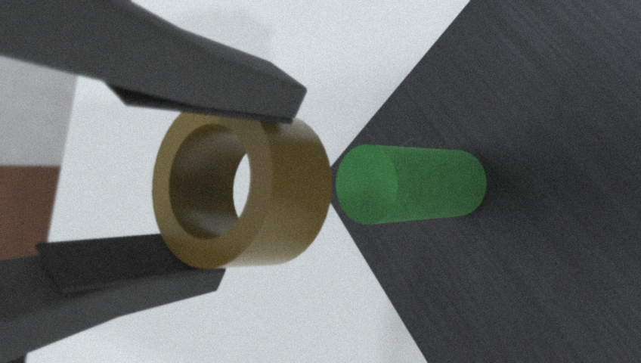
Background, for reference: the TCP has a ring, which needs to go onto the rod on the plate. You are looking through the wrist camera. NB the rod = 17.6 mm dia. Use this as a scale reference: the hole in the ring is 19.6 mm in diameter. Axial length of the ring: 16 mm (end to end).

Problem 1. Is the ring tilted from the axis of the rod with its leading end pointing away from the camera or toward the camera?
away
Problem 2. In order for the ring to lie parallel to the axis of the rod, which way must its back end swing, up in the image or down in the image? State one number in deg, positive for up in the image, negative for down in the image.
-5
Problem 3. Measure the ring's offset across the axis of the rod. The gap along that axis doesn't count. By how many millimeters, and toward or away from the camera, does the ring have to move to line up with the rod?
2.2 mm toward the camera.
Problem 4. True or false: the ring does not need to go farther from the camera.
True
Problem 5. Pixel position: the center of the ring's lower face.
(270, 188)
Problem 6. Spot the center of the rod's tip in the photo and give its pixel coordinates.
(365, 184)
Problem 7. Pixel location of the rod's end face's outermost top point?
(364, 144)
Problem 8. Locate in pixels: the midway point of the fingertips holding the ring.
(240, 181)
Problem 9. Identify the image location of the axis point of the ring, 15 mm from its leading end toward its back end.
(212, 181)
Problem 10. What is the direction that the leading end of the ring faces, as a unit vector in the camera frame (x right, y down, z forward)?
[0.59, 0.09, 0.80]
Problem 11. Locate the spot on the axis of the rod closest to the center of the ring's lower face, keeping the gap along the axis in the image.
(277, 185)
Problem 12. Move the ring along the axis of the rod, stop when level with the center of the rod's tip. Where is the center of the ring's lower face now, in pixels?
(357, 187)
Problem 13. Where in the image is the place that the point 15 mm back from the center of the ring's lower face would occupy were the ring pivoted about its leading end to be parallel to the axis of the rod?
(204, 189)
